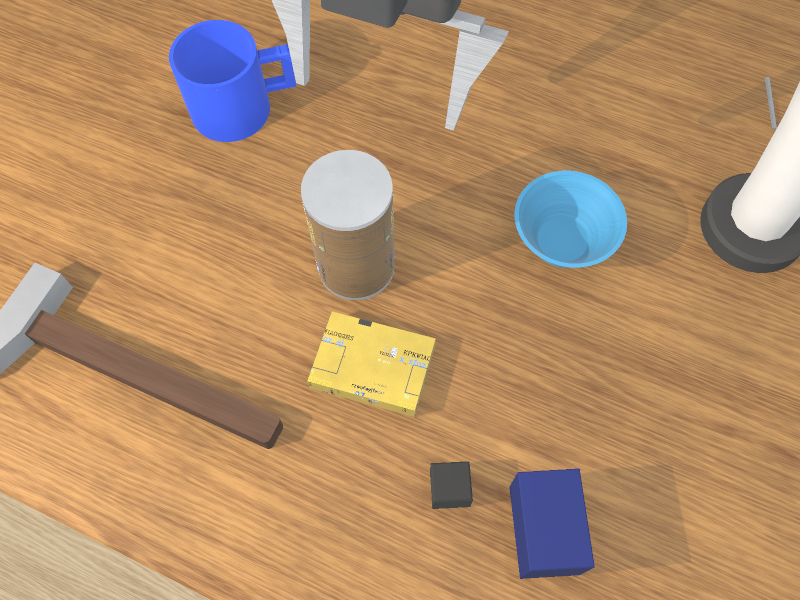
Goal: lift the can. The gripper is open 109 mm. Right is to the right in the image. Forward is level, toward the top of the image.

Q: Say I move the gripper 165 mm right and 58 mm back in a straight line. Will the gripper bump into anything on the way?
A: No.
